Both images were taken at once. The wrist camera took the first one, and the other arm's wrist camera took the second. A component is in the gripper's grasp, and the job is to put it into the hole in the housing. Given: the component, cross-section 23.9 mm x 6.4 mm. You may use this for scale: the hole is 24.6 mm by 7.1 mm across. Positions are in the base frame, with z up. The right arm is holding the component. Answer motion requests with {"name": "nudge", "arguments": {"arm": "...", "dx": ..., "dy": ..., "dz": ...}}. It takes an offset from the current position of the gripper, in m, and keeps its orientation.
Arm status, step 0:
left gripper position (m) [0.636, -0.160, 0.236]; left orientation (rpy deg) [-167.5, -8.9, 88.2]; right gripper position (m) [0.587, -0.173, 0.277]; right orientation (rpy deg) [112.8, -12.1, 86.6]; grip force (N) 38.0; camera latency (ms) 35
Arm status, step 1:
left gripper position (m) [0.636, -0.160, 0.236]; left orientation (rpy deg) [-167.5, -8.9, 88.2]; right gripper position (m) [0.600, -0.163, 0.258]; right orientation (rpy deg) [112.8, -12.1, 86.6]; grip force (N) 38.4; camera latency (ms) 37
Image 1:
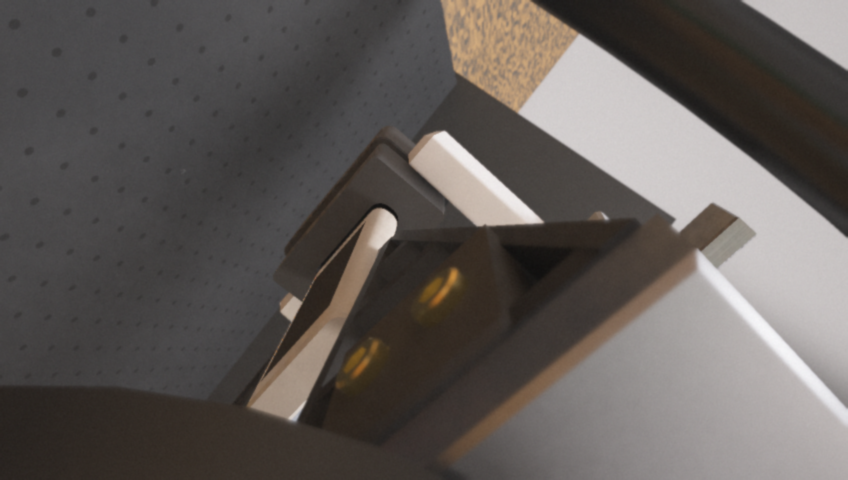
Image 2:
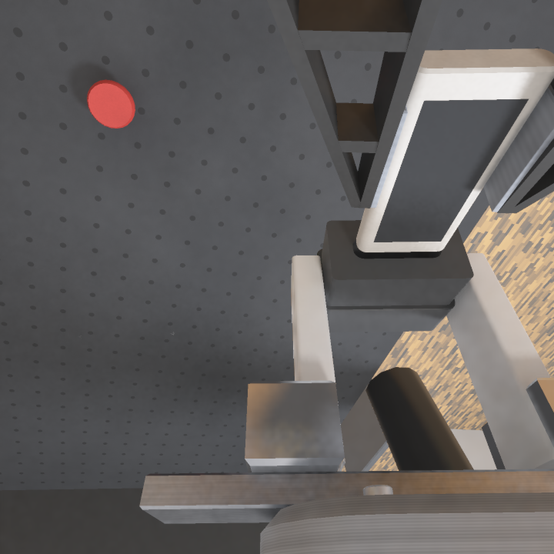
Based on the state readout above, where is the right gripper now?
[0.600, -0.163, 0.258]

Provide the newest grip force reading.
38.4 N
